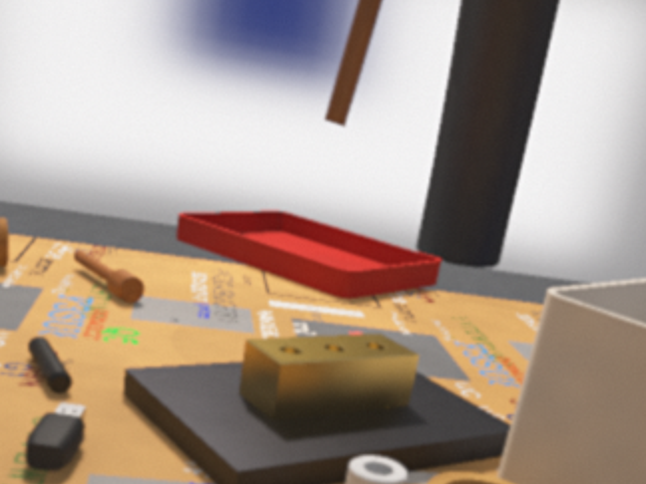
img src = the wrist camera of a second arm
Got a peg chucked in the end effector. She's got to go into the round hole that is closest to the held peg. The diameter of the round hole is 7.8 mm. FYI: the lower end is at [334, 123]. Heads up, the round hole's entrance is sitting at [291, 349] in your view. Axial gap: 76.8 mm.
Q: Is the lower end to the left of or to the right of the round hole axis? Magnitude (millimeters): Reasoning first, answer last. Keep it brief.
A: Lower end at [334, 123], round hole at [291, 349]
Gap along the axis ≈ 76.8 mm
Pushed straight in, it lands at [299, 353]
Its miss has a component of 8.4 px to the right
Scale that way ≈ 2.83 px/mm
Offset = 8.4 / 2.83 = 3.0 mm
So: 3.0 mm right
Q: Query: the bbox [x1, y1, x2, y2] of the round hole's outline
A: [280, 346, 301, 353]
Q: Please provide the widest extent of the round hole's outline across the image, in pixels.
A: 22
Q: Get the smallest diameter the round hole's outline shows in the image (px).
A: 7
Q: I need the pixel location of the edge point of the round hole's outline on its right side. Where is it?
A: [301, 351]
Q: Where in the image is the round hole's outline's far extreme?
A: [291, 346]
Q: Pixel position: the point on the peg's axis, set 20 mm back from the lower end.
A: [353, 57]
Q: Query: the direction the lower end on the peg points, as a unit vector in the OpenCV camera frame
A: [-0.30, 0.88, 0.36]
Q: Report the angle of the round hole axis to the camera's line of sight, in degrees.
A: 72
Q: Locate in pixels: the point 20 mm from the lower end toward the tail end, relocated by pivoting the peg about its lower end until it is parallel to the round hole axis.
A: [345, 55]
